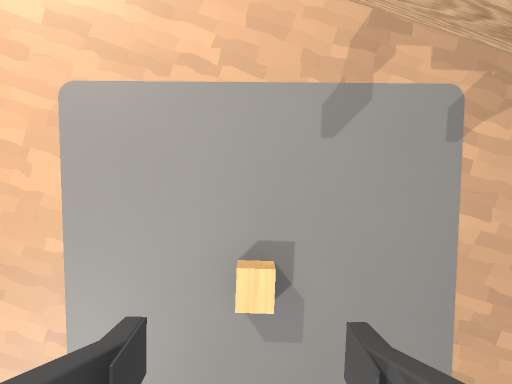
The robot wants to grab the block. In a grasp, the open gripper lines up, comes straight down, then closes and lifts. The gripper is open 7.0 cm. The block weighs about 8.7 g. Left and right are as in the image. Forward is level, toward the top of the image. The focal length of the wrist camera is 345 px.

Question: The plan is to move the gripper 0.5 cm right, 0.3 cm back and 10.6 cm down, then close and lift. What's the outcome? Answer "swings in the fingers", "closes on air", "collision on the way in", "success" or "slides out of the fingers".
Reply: success

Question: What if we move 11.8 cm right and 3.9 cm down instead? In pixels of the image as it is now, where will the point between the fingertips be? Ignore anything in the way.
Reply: (500, 303)

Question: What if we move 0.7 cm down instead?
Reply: (246, 337)

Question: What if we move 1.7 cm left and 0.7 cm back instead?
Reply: (198, 365)

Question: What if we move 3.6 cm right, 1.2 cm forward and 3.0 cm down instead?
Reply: (330, 285)

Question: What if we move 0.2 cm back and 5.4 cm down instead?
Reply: (248, 296)
